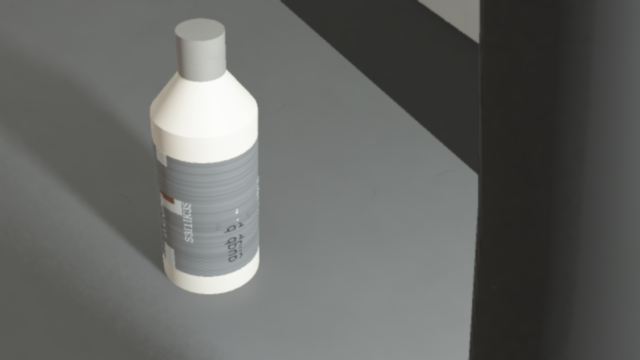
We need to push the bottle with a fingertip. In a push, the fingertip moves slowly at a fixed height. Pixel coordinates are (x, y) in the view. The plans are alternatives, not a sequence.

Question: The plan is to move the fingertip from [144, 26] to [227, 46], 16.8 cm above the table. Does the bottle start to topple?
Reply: Yes

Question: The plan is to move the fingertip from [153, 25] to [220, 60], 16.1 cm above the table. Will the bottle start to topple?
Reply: Yes.

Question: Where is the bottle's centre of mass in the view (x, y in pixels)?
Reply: [207, 176]
